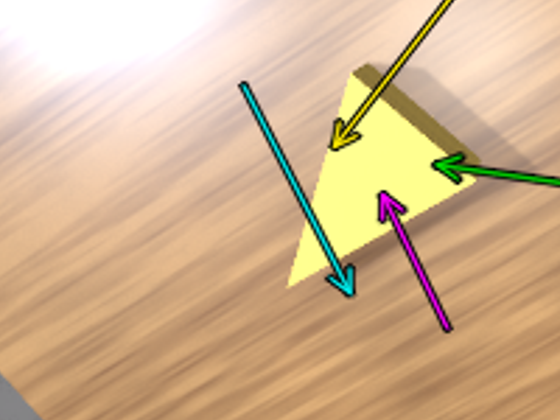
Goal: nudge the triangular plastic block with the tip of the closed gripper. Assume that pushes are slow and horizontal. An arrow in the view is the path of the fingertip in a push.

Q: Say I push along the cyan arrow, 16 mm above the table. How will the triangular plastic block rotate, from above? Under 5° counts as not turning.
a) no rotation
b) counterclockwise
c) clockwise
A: b
